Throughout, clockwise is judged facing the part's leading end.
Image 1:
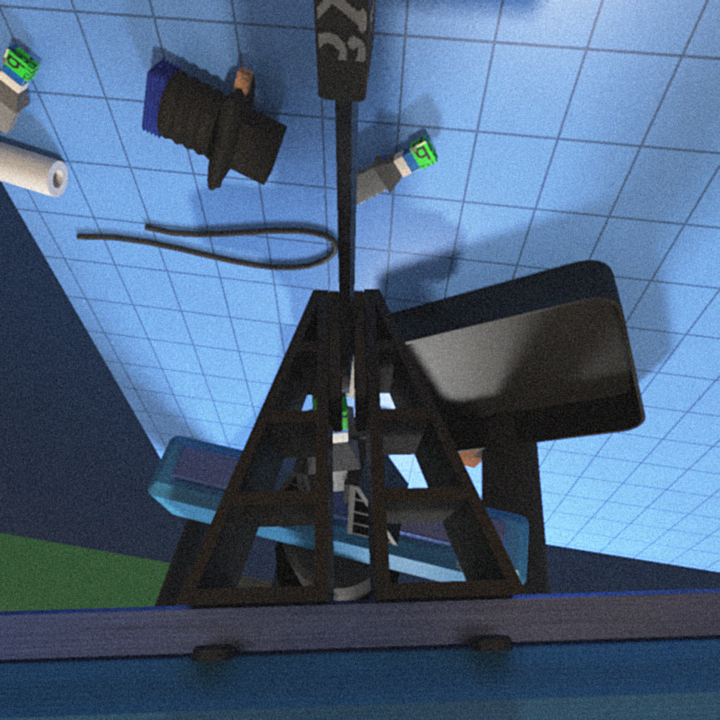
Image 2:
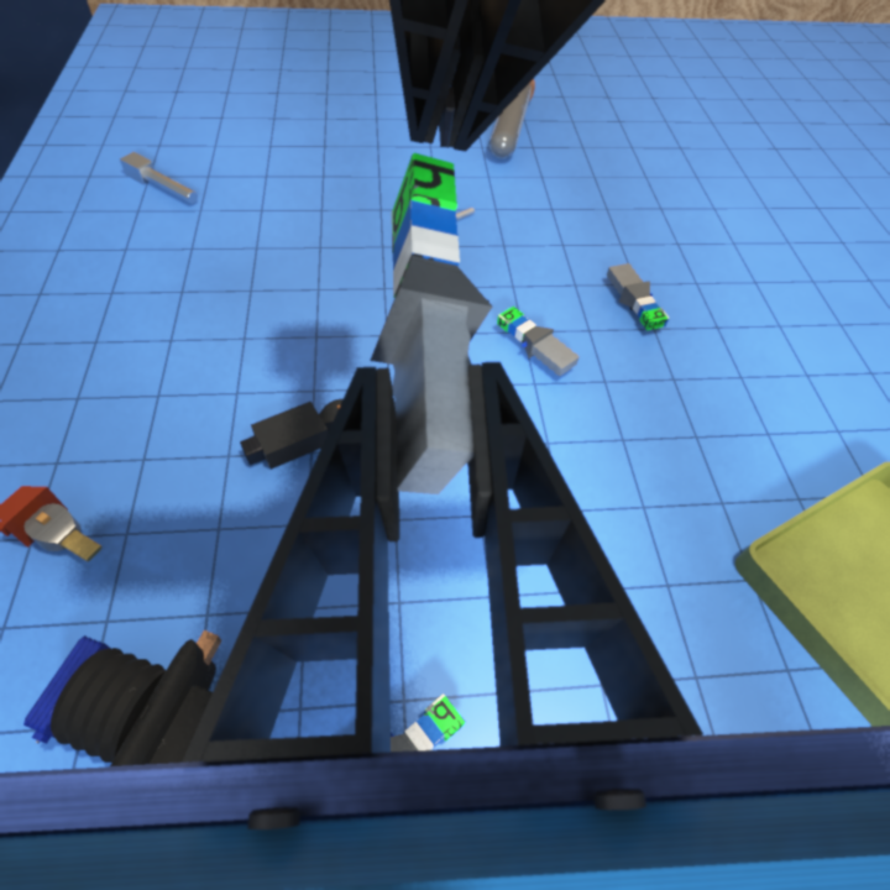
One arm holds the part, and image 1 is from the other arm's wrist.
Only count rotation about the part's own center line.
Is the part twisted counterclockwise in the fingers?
yes
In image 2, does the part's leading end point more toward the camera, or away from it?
away
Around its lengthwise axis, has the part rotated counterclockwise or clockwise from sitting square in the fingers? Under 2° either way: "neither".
counterclockwise
